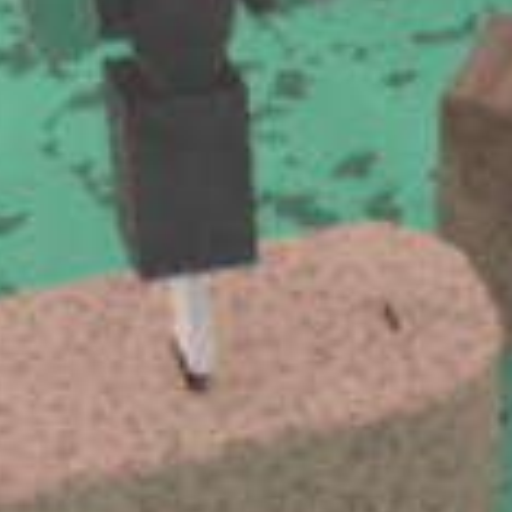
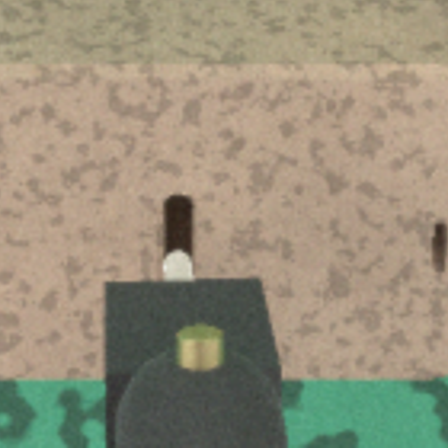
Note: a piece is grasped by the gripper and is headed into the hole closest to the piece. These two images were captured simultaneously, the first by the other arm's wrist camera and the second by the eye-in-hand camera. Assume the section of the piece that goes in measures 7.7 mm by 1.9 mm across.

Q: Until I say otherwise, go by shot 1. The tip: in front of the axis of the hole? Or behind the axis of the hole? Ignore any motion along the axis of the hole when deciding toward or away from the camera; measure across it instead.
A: In front
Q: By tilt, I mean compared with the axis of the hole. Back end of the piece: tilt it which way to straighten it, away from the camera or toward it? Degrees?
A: Toward the camera, 16°
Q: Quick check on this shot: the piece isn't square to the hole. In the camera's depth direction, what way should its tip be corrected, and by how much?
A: Away from the camera, 16°
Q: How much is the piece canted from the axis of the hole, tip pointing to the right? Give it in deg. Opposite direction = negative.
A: -1
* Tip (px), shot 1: (194, 353)
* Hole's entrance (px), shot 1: (189, 359)
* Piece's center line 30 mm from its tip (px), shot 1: (169, 20)
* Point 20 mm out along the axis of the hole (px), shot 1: (171, 183)
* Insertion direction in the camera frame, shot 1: [0.06, 0.69, 0.72]
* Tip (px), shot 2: (177, 305)
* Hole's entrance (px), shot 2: (178, 247)
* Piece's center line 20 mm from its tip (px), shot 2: (190, 422)
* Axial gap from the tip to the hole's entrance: 3.1 mm
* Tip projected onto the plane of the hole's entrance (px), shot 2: (179, 279)
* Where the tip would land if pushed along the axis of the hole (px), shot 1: (197, 378)
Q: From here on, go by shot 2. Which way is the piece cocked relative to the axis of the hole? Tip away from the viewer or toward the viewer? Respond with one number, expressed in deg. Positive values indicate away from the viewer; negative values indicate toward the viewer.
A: 15
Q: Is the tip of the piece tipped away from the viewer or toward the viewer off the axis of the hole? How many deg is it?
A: Away, 15°
